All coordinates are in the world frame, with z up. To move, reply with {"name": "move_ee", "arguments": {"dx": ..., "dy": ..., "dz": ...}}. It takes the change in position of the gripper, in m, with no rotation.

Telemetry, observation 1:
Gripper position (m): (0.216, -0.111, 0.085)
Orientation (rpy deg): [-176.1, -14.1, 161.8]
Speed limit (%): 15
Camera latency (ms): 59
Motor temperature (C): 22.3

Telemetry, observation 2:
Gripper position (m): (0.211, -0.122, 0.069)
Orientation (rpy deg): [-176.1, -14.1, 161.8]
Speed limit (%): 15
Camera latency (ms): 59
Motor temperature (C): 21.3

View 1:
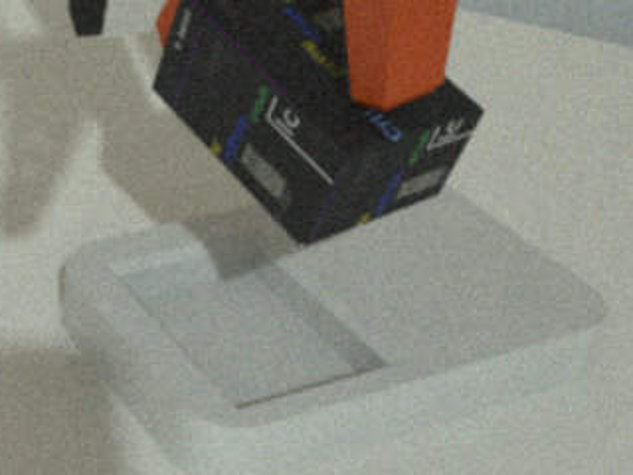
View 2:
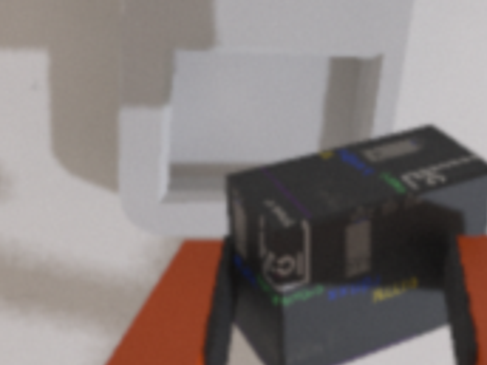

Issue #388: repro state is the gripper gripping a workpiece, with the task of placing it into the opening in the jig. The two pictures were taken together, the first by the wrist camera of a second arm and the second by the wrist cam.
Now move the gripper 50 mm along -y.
{"name": "move_ee", "arguments": {"dx": 0.000, "dy": -0.050, "dz": 0.000}}
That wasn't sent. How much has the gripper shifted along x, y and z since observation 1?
(-0.005, -0.011, -0.016)
